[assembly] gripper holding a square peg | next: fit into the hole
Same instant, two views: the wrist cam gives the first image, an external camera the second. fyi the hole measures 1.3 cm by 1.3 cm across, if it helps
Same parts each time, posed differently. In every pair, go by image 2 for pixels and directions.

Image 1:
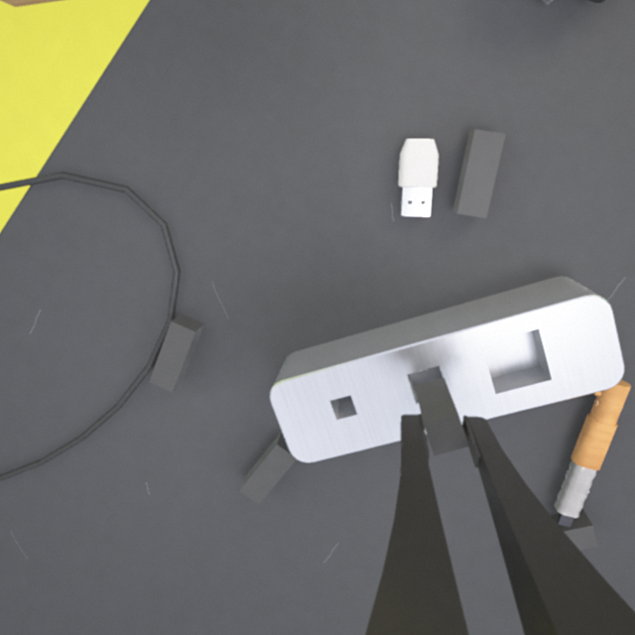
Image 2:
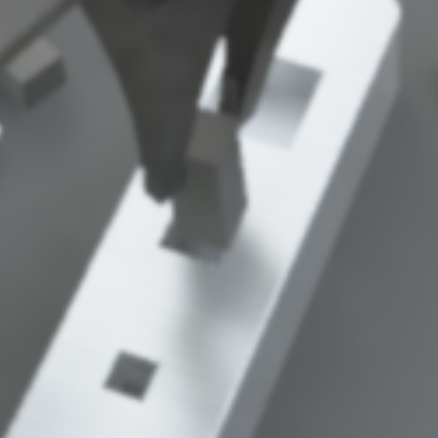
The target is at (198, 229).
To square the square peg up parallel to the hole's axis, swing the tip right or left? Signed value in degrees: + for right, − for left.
-1.3
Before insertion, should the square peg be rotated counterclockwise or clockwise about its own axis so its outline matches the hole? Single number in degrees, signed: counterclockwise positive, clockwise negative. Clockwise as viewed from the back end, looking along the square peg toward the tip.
-1.0
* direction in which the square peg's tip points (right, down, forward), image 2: [0.05, 0.67, 0.74]

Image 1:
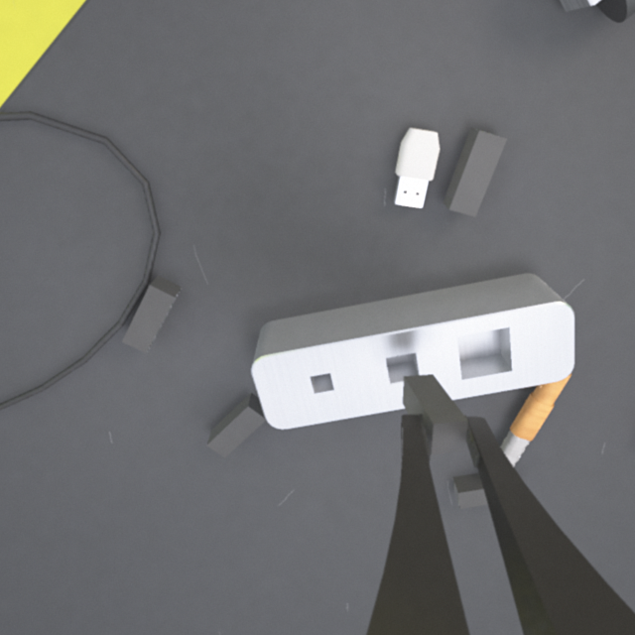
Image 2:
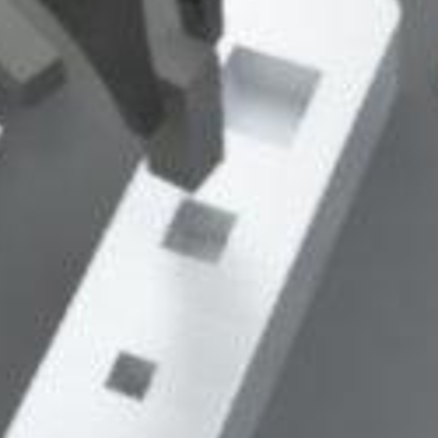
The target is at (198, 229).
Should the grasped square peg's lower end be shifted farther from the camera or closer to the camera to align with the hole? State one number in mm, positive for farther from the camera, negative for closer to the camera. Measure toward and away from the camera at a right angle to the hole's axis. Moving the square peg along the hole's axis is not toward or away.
-4.1
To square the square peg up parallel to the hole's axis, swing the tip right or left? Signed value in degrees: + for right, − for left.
1.4
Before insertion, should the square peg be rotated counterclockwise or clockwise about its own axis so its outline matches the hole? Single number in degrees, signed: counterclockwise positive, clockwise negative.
11.5
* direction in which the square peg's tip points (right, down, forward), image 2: [0.02, 0.76, 0.65]

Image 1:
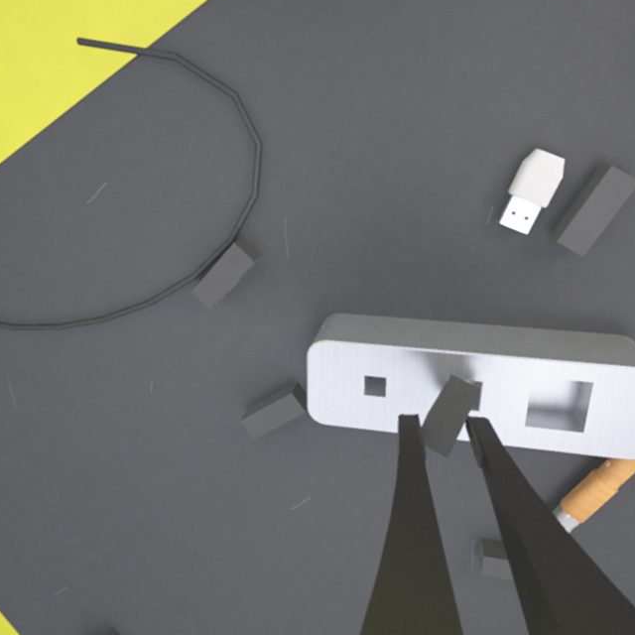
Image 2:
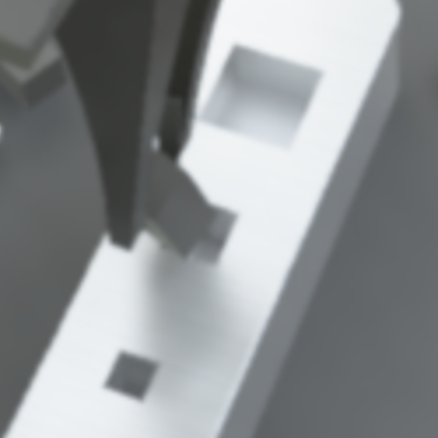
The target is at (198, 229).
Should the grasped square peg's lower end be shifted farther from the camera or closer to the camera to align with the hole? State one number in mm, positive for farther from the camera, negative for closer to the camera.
0.2
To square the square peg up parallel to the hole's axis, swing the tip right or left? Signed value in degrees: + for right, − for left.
-8.9
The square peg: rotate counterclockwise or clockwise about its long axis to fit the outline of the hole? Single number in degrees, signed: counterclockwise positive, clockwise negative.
16.3
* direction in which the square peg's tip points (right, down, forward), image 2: [0.14, 0.42, 0.90]

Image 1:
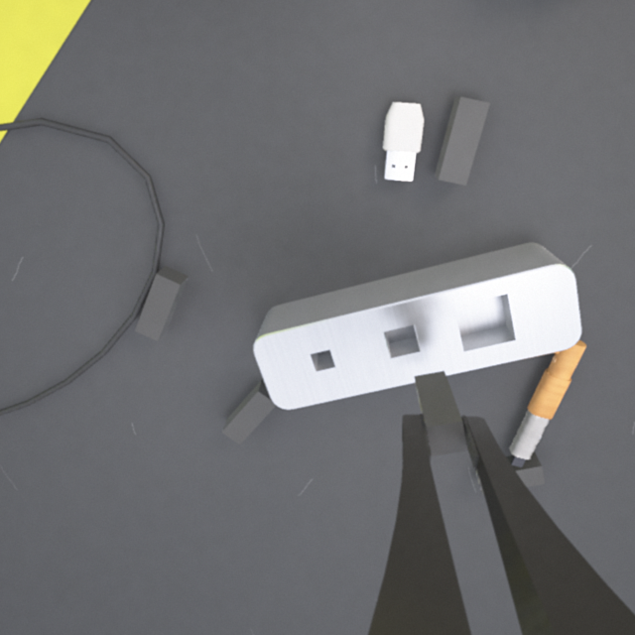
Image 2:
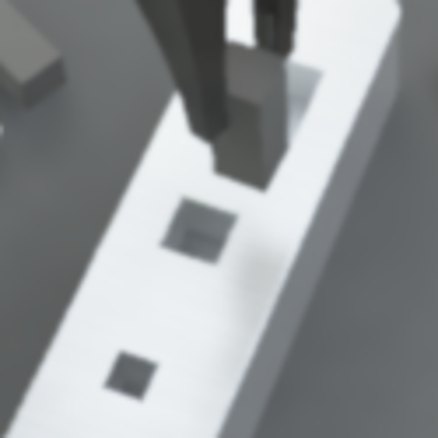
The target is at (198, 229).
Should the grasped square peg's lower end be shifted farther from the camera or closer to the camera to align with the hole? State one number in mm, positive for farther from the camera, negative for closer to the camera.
-2.0
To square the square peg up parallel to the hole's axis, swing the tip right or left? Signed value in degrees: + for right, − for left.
0.3
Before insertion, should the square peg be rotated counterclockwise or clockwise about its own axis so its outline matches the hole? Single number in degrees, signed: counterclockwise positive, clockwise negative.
3.2
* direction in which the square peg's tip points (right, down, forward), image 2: [0.02, 0.65, 0.76]

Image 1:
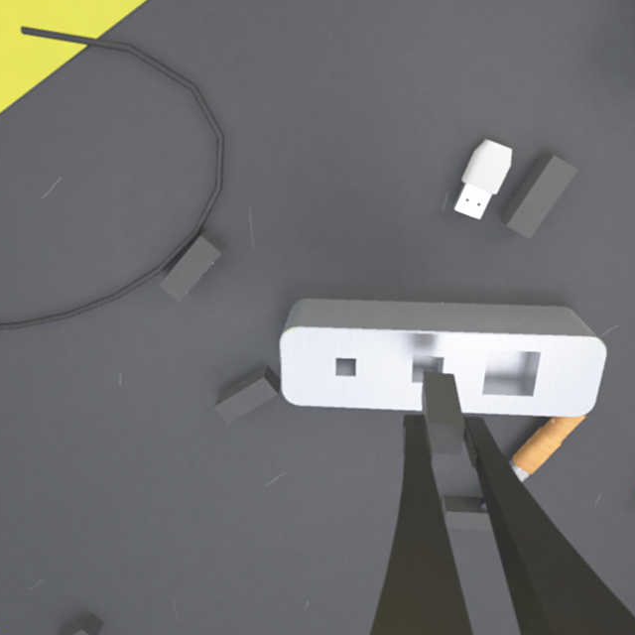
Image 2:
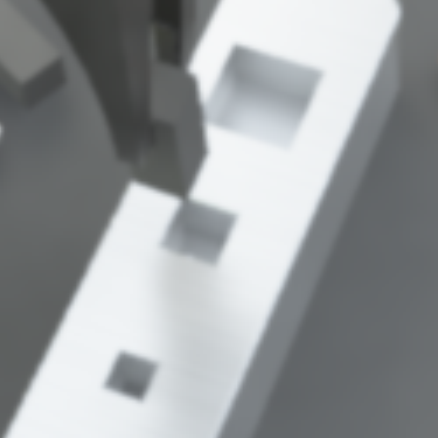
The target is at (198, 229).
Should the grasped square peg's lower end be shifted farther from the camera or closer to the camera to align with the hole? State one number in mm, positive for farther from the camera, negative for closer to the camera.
-3.4
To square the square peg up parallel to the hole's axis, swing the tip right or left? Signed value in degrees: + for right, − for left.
-1.3
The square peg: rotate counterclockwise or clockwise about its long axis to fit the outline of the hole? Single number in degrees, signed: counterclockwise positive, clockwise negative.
0.0
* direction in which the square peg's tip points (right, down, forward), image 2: [0.04, 0.60, 0.80]
